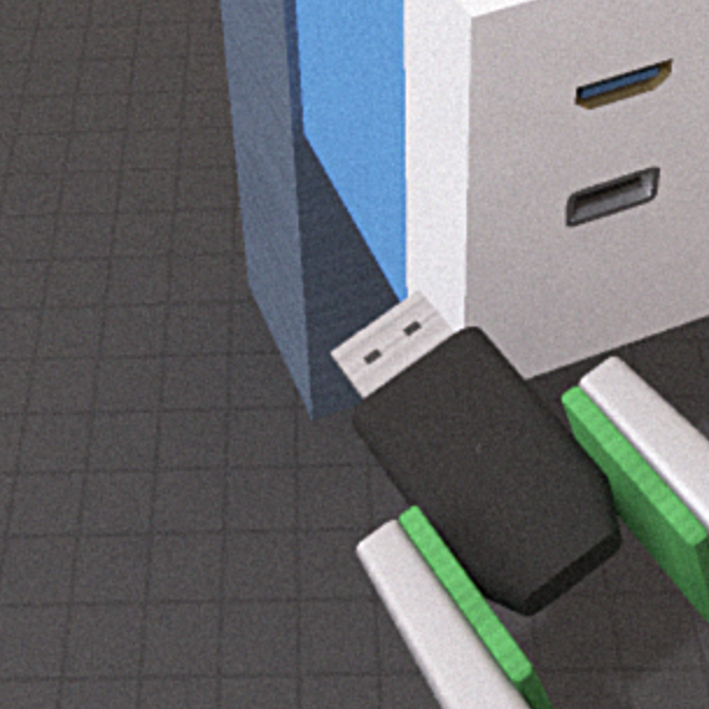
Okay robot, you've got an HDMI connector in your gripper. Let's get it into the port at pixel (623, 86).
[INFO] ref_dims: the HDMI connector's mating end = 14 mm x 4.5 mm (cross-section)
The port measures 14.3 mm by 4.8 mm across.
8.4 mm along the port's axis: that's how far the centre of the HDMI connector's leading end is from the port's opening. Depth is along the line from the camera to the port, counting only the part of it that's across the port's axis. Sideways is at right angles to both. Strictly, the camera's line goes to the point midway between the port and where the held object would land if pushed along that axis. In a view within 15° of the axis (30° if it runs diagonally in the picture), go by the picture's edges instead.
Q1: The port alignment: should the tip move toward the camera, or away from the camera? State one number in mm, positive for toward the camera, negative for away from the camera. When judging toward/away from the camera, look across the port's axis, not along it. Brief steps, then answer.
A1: Tip at (379, 328), port at (623, 86)
Gap along the axis ≈ 8.4 mm
Pushed straight in, it lands at (353, 282)
Its miss has a component of 11.7 px away from the camera
Scale that way ≈ 4.8 px/mm
Offset = 11.7 / 4.8 = 2.4 mm
Final answer: 2.4
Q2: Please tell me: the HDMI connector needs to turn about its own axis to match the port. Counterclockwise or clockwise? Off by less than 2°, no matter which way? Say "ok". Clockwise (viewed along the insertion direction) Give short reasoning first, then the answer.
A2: Across its tip, its midline runs from (334, 360) to (422, 297)
Matched to the port, that would run from (332, 351) to (424, 306)
So it's rolled about 16° counterclockwise
Final answer: clockwise
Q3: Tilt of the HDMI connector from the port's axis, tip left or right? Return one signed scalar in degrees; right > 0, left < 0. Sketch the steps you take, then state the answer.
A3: Tip at (379, 328)
30 mm back along its center line: (518, 506)
If it were straight, that would be at (484, 522)
The difference has a component of 35.6 px right
At about 8.7 px/mm, that's 35.6 / 8.7 = 4.1 mm
Its rear end leans asin(4.1 / 30) = 8° that way, so its tip points left
Final answer: -8
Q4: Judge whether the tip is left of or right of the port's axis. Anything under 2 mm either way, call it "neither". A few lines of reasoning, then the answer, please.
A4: Tip at (379, 328), port at (623, 86)
Gap along the axis ≈ 8.4 mm
Pushed straight in, it lands at (353, 282)
Its miss has a component of 333.4 px left
Scale that way ≈ 7.55 px/mm
Offset = 333.4 / 7.55 = 44.2 mm
Final answer: left
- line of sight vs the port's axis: 52°
